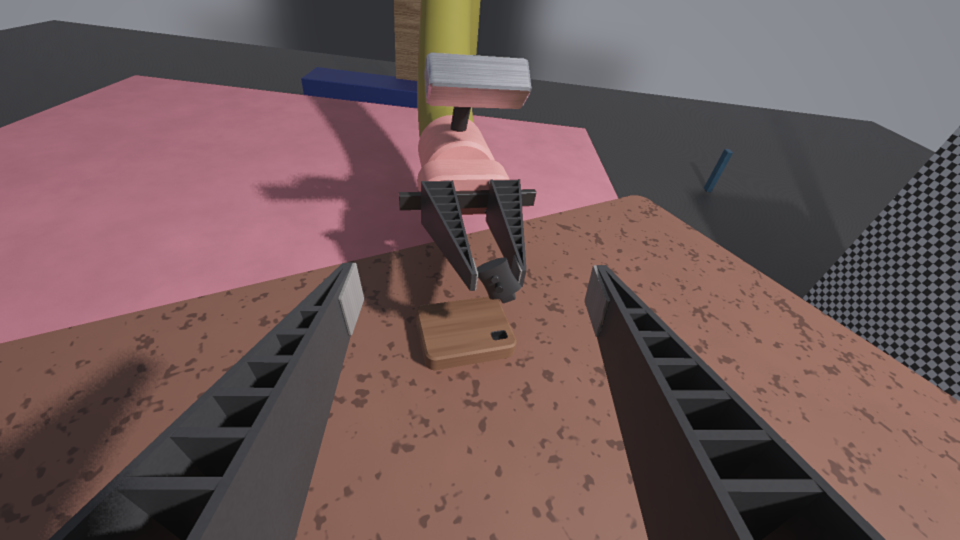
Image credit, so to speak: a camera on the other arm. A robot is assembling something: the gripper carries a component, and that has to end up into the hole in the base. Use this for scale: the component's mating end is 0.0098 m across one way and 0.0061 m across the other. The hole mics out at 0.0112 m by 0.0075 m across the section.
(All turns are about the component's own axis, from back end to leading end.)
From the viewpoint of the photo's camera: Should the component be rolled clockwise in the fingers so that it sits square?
no
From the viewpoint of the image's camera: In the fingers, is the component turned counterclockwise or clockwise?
clockwise
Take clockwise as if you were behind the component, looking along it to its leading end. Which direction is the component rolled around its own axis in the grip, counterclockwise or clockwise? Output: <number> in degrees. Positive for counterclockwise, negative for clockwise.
-15
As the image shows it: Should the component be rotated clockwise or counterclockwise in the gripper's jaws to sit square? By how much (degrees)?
15° counterclockwise
